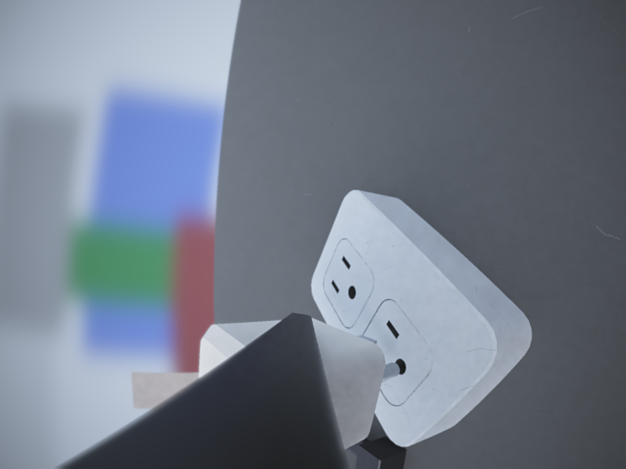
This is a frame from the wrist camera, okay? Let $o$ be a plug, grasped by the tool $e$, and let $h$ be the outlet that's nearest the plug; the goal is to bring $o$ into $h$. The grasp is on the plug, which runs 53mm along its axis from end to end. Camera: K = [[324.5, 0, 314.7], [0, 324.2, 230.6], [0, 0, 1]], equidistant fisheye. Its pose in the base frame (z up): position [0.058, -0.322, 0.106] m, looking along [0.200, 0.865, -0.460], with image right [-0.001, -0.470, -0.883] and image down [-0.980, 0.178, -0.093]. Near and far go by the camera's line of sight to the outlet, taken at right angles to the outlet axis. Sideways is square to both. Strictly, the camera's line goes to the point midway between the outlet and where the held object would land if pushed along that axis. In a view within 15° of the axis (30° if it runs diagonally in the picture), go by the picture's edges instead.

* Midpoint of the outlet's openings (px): x=391, y=353
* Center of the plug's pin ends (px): x=378, y=363
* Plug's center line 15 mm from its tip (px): x=347, y=373
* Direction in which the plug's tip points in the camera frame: [0.72, 0.11, 0.68]
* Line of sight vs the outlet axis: 49°
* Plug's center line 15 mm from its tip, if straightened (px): x=338, y=369
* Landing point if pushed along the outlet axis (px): x=395, y=360
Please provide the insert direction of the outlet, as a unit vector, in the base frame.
[0.00, 0.00, -1.00]
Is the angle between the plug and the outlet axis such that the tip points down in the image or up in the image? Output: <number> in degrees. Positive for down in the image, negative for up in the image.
-5
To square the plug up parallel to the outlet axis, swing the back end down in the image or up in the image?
Up
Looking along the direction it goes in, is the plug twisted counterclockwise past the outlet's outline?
Yes.
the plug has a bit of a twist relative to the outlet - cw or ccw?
ccw
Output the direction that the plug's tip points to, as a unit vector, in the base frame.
[0.03, 0.27, -0.96]
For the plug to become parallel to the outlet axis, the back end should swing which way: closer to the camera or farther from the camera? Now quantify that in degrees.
15° farther
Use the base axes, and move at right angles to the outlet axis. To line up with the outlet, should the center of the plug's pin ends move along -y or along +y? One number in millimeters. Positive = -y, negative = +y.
-1.7
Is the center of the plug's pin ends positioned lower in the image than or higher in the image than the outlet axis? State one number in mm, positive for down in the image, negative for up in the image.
2.5
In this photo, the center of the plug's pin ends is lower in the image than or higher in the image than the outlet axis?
Lower
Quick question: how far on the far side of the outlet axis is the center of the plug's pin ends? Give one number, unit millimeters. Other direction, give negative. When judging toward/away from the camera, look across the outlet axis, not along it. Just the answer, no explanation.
-1.2
